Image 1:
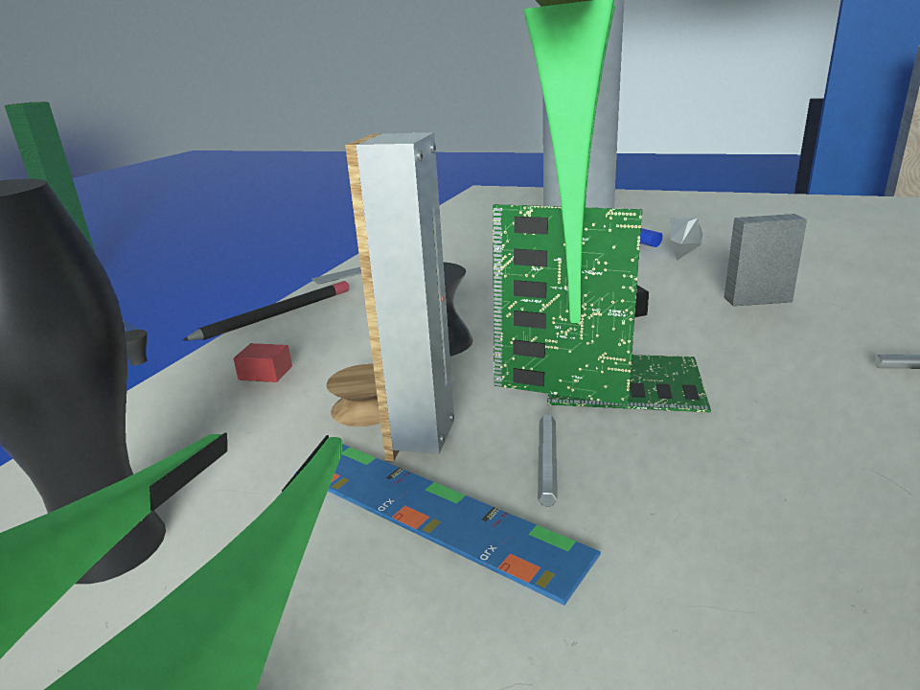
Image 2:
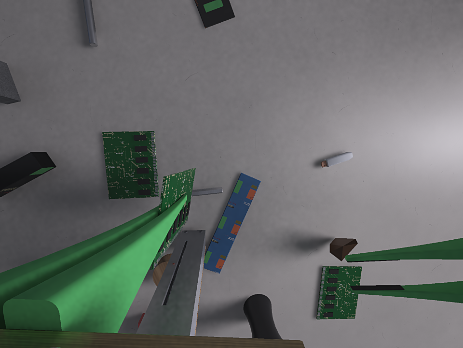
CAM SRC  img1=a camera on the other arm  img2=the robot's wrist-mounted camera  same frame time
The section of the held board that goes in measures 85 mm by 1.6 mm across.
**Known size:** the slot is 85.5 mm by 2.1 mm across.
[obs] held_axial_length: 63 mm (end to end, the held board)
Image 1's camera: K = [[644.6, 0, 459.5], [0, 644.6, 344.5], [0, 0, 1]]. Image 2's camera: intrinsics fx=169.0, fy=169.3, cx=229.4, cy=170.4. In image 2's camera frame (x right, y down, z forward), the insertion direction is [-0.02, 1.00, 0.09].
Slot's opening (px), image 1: (440,302)
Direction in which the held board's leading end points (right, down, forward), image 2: [-0.17, 0.98, 0.08]
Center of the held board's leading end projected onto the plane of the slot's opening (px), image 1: (441,297)
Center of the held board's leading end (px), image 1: (493,299)
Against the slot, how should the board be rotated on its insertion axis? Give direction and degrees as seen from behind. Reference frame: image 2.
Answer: Anticlockwise 5.5°
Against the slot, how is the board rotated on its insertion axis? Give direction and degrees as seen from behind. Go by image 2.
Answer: Clockwise 5.5°
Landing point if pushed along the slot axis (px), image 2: (174,264)
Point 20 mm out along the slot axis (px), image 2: (178,243)
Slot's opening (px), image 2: (178,263)
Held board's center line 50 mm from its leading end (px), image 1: (604,309)
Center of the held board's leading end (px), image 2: (173,238)
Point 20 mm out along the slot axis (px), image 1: (482,303)
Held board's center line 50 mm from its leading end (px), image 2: (182,185)
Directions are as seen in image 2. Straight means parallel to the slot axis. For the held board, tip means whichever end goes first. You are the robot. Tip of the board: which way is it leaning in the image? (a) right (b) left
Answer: b
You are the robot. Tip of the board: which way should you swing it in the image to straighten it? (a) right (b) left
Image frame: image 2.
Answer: a
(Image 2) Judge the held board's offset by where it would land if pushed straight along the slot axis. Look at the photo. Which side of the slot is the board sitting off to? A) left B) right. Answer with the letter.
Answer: A
